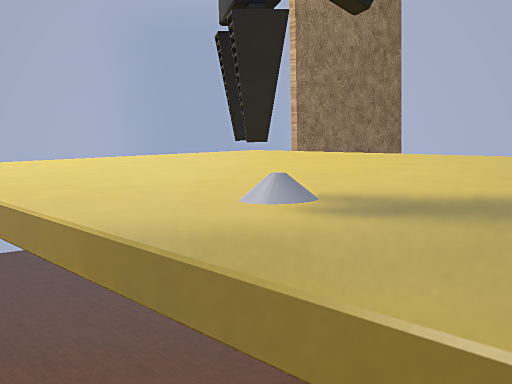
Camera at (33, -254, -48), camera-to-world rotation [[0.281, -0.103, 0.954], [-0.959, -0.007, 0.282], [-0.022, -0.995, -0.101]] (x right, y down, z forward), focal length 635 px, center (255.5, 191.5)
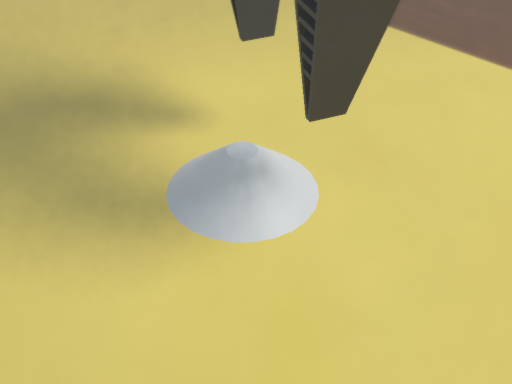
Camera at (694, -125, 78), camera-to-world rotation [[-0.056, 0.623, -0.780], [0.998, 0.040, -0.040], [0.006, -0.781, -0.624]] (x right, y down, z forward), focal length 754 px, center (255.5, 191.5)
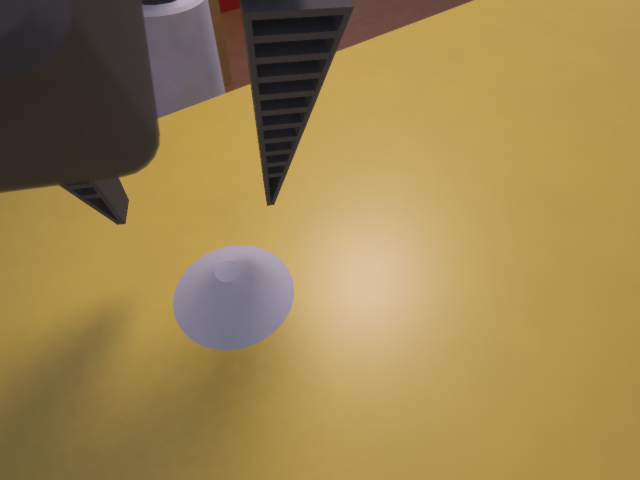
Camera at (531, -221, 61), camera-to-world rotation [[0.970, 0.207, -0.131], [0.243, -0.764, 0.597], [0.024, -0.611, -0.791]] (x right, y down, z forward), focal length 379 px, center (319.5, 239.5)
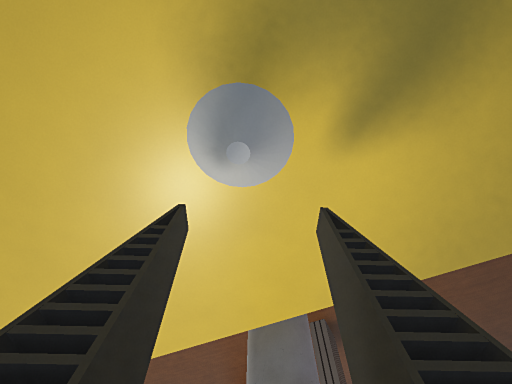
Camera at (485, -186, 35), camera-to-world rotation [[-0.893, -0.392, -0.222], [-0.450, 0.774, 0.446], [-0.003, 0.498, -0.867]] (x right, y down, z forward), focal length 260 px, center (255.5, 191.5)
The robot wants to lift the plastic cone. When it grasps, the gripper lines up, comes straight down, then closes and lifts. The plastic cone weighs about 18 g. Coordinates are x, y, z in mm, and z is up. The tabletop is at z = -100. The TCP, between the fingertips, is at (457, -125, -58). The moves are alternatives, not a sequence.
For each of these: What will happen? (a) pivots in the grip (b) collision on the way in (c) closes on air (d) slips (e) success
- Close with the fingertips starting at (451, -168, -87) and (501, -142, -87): d
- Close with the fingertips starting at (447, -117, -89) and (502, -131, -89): d
